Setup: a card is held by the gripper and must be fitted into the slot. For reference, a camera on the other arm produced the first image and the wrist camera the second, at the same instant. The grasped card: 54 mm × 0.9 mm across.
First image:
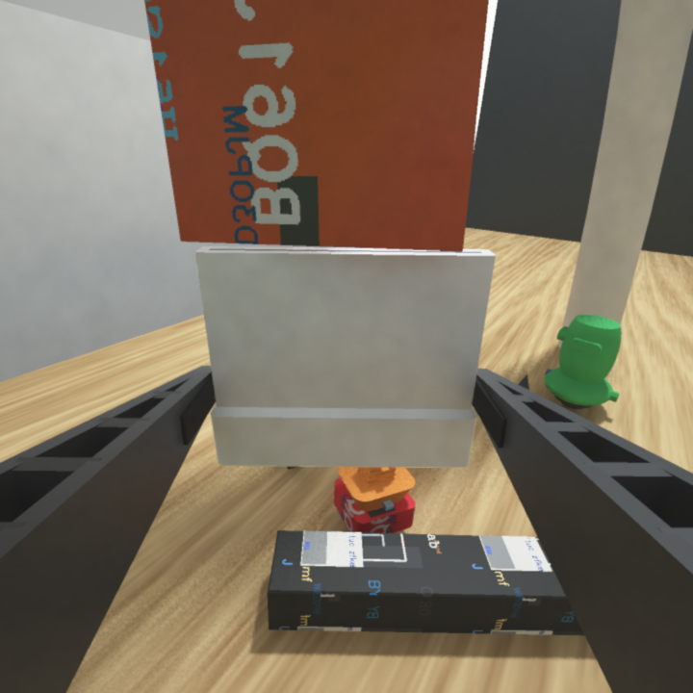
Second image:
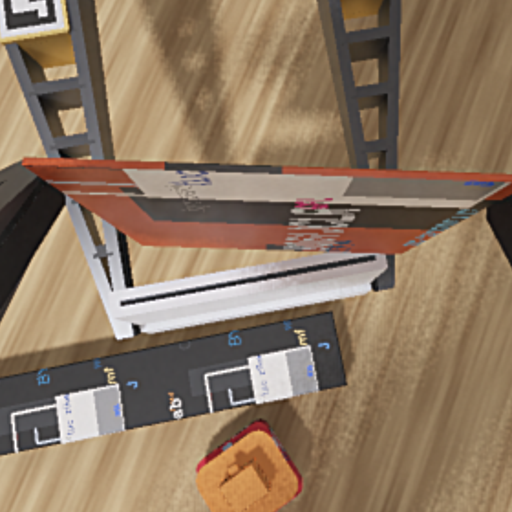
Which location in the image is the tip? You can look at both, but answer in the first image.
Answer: (313, 246)
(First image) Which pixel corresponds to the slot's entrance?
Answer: (345, 250)
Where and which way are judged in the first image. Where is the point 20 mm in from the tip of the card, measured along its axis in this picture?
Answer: (309, 125)
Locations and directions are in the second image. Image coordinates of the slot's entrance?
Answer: (248, 280)
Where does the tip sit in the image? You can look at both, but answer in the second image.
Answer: (272, 248)
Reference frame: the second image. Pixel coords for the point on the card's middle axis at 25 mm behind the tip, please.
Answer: (273, 234)
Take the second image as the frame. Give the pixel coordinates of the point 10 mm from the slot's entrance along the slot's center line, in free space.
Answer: (247, 275)
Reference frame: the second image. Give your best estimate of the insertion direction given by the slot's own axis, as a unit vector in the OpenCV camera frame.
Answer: [-0.02, 0.25, 0.97]
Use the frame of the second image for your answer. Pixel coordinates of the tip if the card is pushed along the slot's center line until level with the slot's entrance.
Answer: (272, 249)
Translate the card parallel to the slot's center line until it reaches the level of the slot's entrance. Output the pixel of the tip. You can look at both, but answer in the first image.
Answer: (313, 256)
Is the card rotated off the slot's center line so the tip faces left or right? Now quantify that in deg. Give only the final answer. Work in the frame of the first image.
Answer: 1° right
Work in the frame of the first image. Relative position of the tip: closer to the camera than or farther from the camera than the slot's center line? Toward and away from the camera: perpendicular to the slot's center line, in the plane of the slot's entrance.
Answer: closer
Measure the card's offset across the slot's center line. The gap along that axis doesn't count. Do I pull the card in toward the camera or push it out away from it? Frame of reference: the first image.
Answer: Push it out away from the camera, 5.3 mm.
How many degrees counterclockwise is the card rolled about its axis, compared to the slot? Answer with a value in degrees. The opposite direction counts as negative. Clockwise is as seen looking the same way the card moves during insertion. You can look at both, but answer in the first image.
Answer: -12
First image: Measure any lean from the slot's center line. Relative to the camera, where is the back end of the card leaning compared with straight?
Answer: Away from the camera
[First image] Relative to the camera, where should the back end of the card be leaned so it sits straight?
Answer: Toward the camera
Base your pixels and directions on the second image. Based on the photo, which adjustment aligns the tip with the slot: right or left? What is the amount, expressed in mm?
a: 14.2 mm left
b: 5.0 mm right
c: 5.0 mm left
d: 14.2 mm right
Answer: c
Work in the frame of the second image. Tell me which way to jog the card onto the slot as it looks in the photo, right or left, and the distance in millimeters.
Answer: Left, 5.0 millimeters
